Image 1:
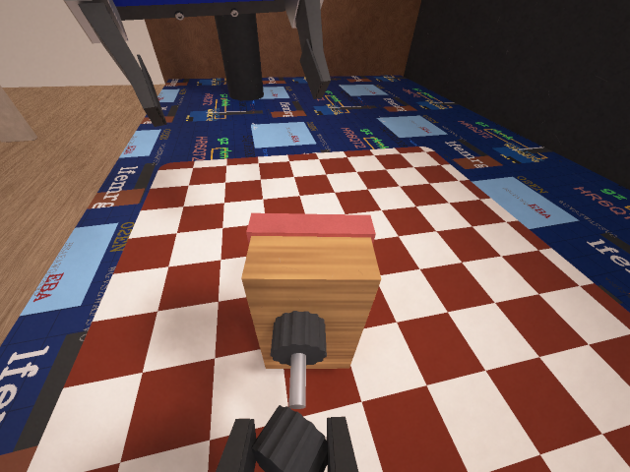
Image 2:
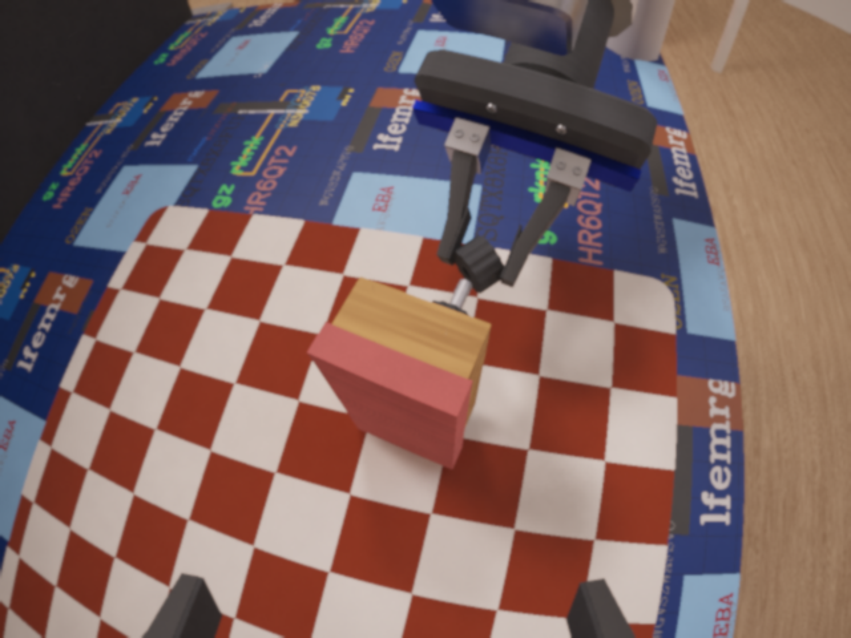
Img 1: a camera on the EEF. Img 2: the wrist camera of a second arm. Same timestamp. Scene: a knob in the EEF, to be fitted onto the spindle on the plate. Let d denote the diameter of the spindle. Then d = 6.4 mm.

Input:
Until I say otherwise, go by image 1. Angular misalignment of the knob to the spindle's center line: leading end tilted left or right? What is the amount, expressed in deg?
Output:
Right, 33 degrees

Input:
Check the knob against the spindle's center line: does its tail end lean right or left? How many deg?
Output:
Left, 33 degrees

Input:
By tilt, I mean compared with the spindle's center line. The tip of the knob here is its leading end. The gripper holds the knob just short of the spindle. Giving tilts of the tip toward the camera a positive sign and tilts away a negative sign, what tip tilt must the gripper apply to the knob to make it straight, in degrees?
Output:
+9°

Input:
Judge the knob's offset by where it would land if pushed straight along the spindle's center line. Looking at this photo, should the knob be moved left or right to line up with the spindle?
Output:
It should be moved left.

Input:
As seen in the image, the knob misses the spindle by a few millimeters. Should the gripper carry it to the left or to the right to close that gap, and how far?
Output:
To the left, 2.3 mm
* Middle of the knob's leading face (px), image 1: [303, 430]
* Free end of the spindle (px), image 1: [297, 406]
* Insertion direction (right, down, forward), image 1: [-0.02, -0.69, 0.72]
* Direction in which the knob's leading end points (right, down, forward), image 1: [0.52, -0.46, 0.72]
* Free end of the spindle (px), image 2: [465, 283]
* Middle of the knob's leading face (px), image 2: [466, 272]
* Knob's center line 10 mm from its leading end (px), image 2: [483, 261]
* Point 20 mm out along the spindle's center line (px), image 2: [480, 251]
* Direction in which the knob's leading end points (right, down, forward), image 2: [-0.83, 0.55, -0.11]
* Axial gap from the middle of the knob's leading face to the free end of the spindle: 6.8 mm
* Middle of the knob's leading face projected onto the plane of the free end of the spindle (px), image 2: [461, 283]
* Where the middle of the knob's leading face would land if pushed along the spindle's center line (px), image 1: [303, 407]

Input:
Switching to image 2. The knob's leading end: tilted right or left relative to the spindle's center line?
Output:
Left

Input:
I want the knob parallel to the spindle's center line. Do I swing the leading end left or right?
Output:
Right
